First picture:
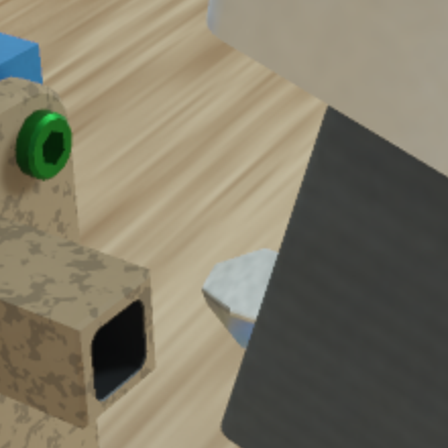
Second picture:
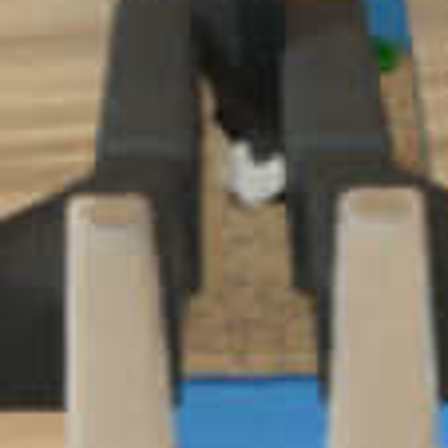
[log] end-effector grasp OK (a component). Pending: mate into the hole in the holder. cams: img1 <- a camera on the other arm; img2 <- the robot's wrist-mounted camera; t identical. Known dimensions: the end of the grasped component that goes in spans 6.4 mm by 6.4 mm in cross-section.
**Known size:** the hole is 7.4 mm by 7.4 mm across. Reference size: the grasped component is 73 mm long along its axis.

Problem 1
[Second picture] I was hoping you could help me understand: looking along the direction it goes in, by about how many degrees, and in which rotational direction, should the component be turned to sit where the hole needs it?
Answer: 26° clockwise
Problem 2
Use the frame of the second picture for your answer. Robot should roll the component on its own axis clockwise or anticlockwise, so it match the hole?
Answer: clockwise
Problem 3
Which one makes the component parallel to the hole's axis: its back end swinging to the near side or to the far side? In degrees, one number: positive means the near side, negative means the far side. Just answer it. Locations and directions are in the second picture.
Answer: +3
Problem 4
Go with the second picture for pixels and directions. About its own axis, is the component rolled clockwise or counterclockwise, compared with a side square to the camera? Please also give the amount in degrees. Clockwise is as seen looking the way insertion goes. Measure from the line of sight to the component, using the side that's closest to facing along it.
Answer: 22° counterclockwise
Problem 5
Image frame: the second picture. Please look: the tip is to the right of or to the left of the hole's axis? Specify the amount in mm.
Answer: 0.5 mm left
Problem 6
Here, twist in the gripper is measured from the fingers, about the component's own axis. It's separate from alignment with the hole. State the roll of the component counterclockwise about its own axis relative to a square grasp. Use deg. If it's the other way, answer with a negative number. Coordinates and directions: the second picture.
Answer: +26
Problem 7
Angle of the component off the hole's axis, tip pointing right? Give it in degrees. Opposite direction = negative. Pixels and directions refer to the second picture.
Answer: +5
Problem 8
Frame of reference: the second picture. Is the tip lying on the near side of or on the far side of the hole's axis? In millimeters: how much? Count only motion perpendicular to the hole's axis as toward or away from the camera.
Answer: 9.7 mm to the near side
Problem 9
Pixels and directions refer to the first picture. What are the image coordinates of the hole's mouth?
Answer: (119, 350)
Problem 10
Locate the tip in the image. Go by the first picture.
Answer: (212, 284)
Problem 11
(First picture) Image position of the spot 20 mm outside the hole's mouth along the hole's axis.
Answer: (318, 428)
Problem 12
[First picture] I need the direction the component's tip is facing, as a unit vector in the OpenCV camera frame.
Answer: [-0.88, -0.34, 0.33]
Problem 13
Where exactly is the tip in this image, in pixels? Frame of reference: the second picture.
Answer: (257, 195)
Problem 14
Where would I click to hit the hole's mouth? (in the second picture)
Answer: (260, 180)
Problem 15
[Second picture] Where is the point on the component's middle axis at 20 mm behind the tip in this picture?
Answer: (239, 74)
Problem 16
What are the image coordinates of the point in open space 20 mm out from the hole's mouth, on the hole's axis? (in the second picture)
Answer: (258, 73)
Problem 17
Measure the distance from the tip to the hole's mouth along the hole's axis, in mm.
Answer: 9.5
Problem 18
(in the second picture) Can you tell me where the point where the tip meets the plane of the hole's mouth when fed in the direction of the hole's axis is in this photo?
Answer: (258, 243)
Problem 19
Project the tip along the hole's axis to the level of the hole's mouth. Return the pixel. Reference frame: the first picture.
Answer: (117, 250)
